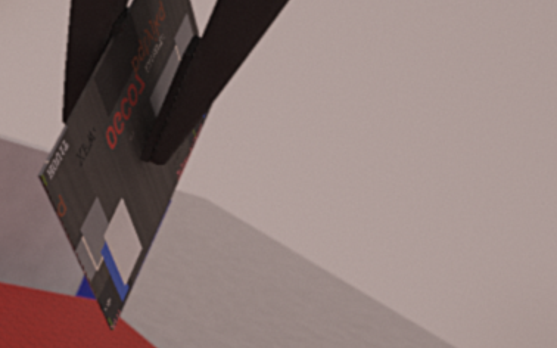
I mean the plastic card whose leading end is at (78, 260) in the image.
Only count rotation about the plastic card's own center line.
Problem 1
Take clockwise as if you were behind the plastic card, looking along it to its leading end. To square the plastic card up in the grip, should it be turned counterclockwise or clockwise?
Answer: Counterclockwise
